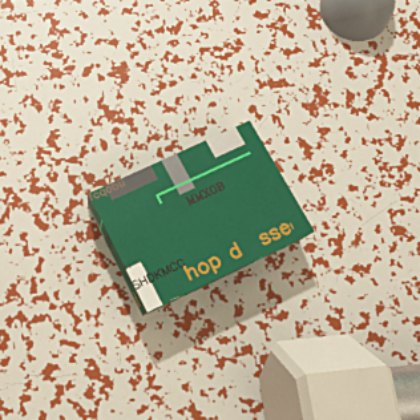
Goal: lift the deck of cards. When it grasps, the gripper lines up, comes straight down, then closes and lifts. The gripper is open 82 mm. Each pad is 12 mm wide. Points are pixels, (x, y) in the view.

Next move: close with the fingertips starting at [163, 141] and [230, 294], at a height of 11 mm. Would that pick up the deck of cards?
Yes.
